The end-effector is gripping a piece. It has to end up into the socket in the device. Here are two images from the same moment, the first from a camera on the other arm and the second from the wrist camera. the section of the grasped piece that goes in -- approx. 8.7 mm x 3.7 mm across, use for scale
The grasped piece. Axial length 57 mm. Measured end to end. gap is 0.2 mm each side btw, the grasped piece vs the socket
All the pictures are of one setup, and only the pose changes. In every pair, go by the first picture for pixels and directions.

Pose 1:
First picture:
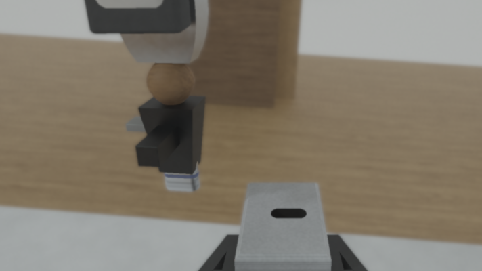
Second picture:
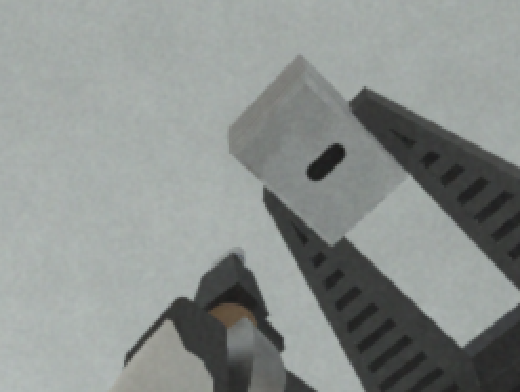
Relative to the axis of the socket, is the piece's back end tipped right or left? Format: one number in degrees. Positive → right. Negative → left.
0
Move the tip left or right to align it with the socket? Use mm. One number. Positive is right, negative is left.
26
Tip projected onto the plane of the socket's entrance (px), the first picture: [185, 208]
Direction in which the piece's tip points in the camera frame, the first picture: [0.00, 0.94, 0.33]
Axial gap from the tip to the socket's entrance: 7 mm

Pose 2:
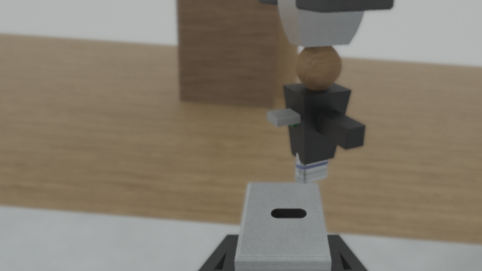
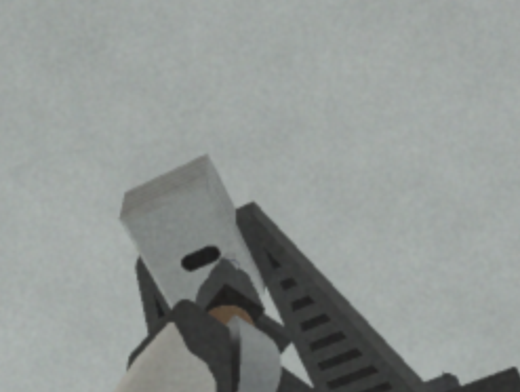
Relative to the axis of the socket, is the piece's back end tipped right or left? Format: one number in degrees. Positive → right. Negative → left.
2
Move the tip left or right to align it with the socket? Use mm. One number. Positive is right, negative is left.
-5
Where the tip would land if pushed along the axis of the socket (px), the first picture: [310, 212]
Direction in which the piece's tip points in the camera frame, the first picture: [-0.03, 0.95, 0.31]
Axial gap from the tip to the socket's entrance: 10 mm
